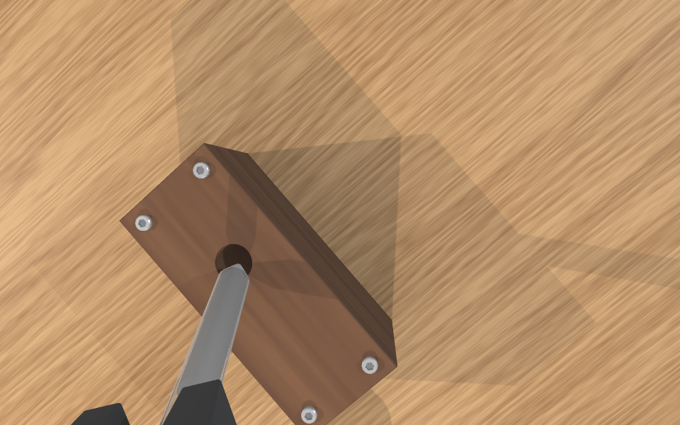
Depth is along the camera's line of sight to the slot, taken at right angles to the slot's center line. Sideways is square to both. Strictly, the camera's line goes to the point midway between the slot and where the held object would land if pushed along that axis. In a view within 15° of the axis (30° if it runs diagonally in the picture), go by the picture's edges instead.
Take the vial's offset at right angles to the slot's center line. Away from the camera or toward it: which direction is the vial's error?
Toward the camera.

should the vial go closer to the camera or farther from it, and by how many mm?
farther from the camera, 0.7 mm

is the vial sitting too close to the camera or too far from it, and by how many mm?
too close to the camera, 0.7 mm

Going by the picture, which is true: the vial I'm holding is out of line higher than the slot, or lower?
lower

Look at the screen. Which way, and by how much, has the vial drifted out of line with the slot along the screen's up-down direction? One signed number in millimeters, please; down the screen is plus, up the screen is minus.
+1.7 mm

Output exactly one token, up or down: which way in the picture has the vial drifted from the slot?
down

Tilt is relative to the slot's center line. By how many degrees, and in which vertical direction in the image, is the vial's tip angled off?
19.7° up
